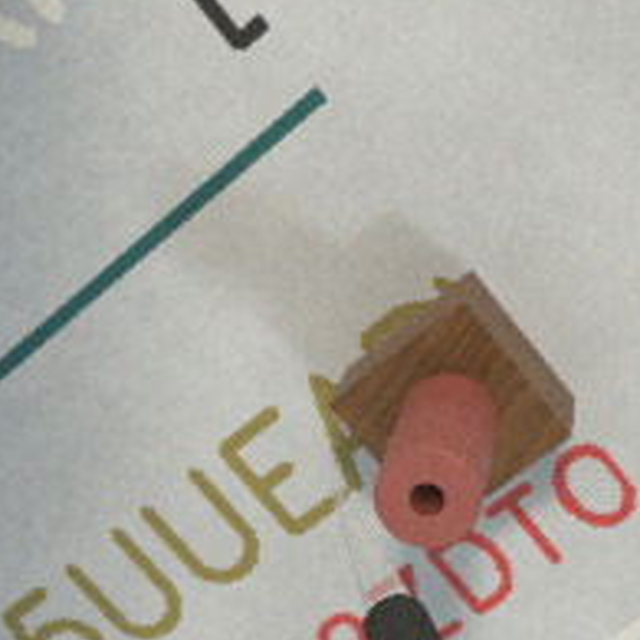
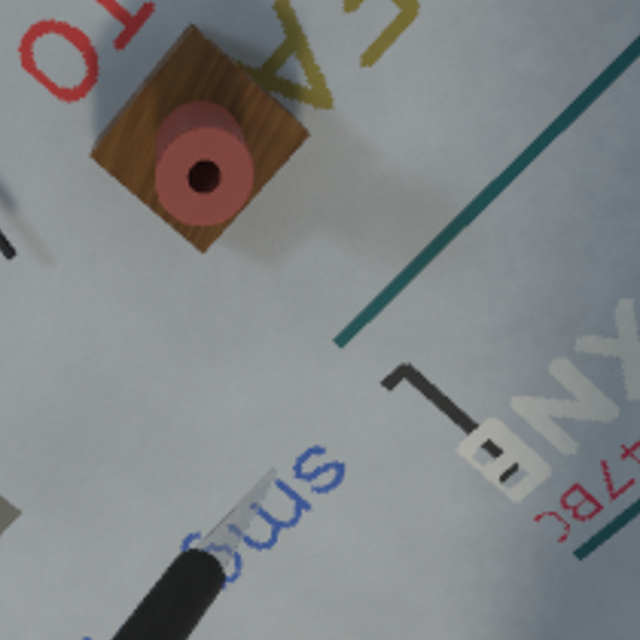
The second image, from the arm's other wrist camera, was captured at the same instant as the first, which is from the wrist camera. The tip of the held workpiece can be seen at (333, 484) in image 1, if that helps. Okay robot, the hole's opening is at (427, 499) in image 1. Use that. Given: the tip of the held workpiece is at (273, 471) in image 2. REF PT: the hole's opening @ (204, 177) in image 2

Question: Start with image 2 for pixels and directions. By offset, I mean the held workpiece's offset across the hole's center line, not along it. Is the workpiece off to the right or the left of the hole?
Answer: It's off to the right.
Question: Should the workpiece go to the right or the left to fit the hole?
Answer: It should go to the left.
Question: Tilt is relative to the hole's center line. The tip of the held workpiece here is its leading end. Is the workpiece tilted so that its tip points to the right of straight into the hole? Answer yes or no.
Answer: yes
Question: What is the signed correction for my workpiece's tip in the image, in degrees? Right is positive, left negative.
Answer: -20°
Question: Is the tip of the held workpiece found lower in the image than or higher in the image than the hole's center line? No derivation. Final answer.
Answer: Lower
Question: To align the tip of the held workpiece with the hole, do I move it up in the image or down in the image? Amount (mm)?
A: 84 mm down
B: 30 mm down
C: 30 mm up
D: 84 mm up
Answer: C
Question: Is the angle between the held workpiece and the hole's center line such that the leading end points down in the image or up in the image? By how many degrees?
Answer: Up, 1 degree
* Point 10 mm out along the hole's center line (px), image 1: (420, 523)
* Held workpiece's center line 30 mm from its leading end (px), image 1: (387, 603)
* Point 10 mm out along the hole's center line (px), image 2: (206, 186)
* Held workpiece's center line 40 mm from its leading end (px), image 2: (183, 594)
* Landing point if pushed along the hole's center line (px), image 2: (243, 333)
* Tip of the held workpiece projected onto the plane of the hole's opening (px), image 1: (405, 318)
